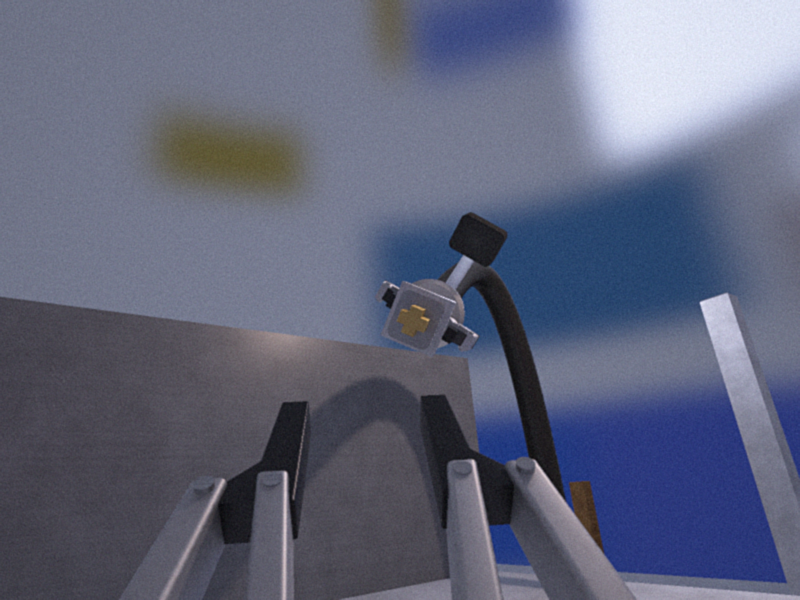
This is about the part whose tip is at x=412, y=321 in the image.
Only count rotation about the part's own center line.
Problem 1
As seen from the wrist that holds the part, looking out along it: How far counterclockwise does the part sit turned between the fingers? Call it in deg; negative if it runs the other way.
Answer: -8.2
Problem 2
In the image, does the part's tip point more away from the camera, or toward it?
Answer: toward
